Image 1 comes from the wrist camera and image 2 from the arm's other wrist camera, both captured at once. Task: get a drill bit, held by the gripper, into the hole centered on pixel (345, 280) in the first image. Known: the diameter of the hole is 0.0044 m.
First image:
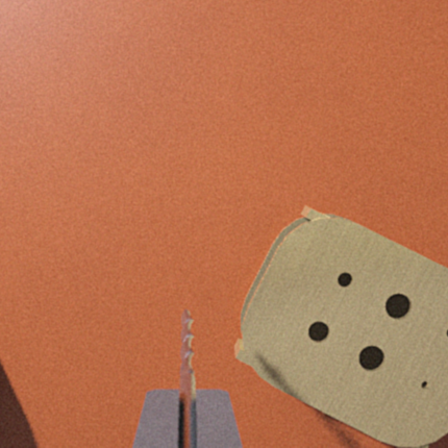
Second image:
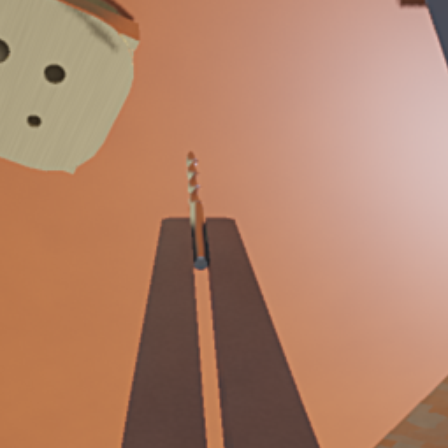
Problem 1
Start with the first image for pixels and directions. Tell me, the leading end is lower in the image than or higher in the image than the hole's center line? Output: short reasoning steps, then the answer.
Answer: Leading end at (187, 314), hole at (345, 280)
Gap along the axis ≈ 25.9 mm
Pushed straight in, it lands at (191, 292)
Its miss has a component of 13.5 px down in the image
Scale that way ≈ 3.47 px/mm
Offset = 13.5 / 3.47 = 3.9 mm
So: Lower
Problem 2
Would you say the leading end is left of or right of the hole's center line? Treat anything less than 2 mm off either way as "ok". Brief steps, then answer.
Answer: Leading end at (187, 314), hole at (345, 280)
Gap along the axis ≈ 25.9 mm
Pushed straight in, it lands at (191, 292)
Its miss has a component of 153.7 px left
Scale that way ≈ 3.5 px/mm
Offset = 153.7 / 3.5 = 43.9 mm
So: Left
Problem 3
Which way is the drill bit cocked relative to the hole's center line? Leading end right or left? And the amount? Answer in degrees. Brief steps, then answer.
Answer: Leading end at (187, 314)
30 mm back along its center line: (187, 380)
If it were straight, that would be at (180, 351)
The difference has a component of 6.7 px right
At about 4.97 px/mm, that's 6.7 / 4.97 = 1.3 mm
Its tail end leans asin(1.3 / 30) = 2° that way, so its leading end points left
So: Left, 2°
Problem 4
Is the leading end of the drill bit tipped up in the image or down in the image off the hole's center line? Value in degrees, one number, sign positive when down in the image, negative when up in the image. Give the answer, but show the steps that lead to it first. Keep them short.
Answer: Leading end at (187, 314)
30 mm back along its center line: (187, 380)
If it were straight, that would be at (180, 351)
The difference has a component of 29.4 px down in the image
At about 4.96 px/mm, that's 29.4 / 4.96 = 5.9 mm
Its tail end leans asin(5.9 / 30) = 11° that way, so its leading end points up in the image
So: -11
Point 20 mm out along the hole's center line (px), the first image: (361, 295)
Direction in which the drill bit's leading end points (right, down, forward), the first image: [0.00, -0.21, 0.98]
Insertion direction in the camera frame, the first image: [0.05, -0.02, 1.00]
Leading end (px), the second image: (191, 156)
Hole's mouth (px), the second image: (34, 121)
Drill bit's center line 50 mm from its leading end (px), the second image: (200, 255)
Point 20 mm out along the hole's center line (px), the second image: (26, 160)
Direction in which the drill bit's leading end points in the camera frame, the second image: [0.00, -0.45, 0.89]
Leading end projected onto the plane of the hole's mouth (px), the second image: (185, 106)
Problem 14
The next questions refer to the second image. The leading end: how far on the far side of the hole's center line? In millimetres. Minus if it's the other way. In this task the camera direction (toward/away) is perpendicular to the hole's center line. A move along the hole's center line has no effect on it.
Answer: -7.5
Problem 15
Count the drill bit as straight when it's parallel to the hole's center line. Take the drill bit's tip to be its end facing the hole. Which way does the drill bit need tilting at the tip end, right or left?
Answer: Left
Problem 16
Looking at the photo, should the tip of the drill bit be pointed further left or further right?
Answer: It should be pointed further left.
